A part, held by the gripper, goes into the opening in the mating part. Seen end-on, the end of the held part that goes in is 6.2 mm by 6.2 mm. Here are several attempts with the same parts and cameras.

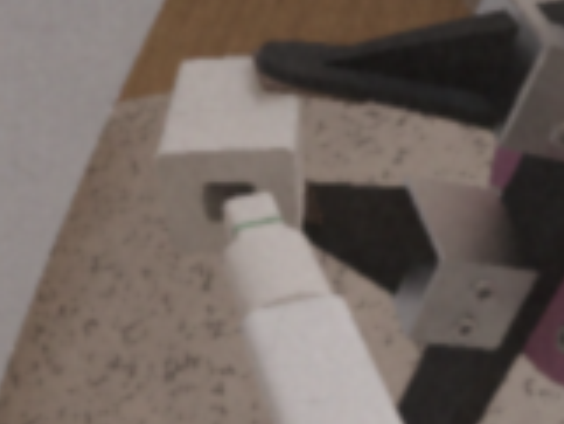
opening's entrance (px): (229, 203)

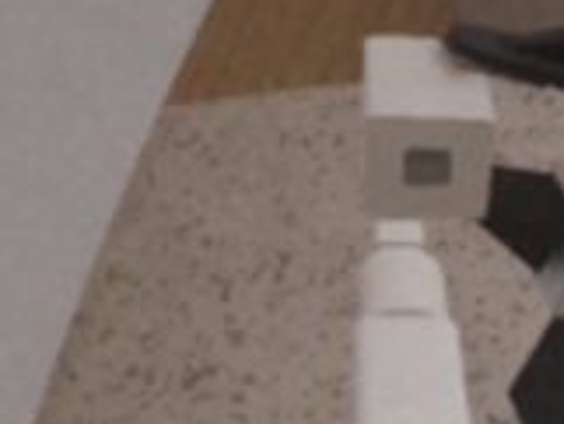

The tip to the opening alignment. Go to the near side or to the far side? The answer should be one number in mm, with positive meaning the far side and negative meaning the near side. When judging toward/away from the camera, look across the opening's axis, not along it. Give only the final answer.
-4.7
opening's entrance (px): (427, 169)

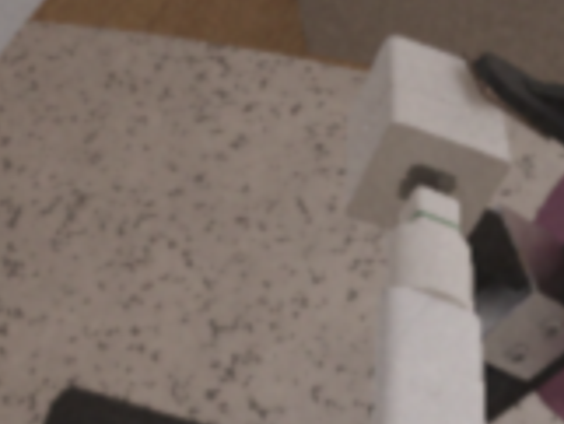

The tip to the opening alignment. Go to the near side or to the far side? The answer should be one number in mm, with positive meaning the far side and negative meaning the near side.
0.0
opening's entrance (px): (426, 188)

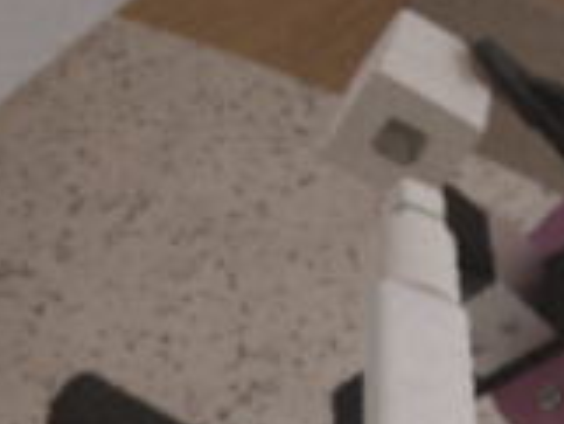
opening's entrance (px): (399, 143)

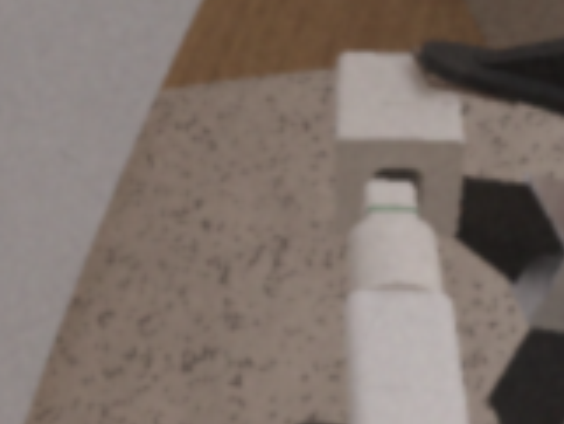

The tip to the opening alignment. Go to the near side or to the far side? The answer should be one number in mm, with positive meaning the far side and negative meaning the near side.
4.9
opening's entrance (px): (397, 189)

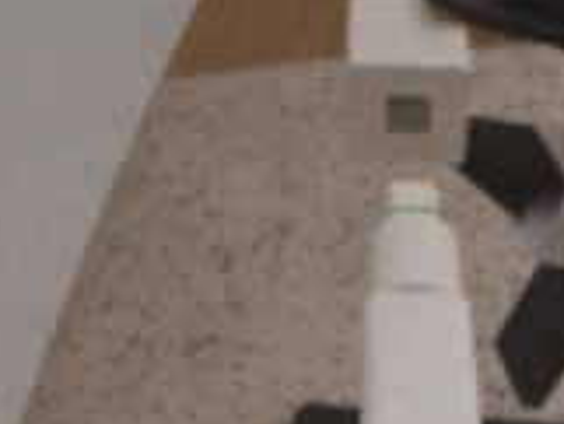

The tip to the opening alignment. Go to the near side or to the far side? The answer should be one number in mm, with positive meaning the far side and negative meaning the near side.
0.0
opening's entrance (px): (407, 115)

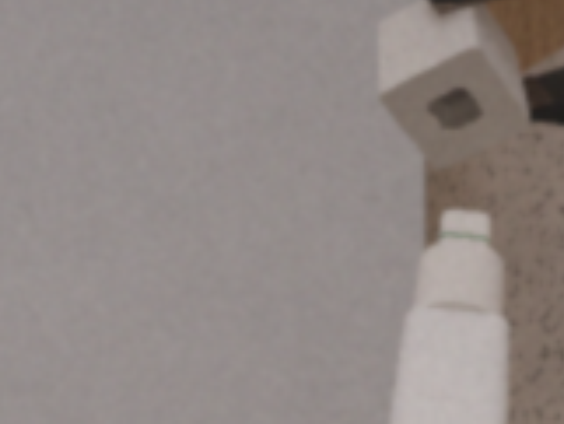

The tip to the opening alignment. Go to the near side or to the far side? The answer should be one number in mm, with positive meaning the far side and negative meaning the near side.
-1.2
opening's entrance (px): (455, 110)

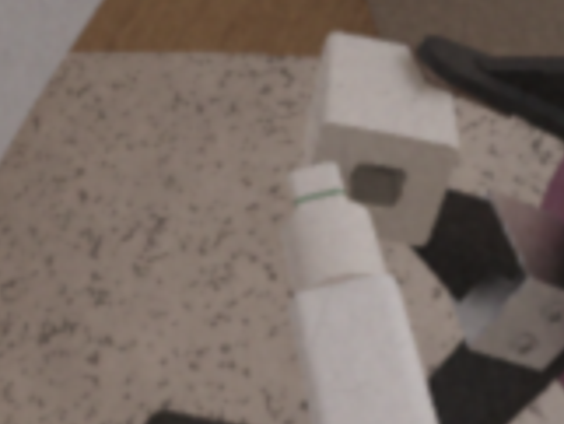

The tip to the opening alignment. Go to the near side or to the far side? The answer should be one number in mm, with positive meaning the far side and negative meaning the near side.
1.3
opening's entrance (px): (376, 186)
